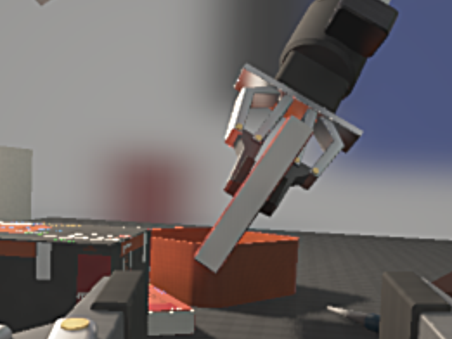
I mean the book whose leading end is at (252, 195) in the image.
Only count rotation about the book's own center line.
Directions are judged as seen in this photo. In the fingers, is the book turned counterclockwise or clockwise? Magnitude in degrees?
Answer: 4° clockwise
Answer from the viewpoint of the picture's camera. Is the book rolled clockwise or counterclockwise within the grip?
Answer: clockwise
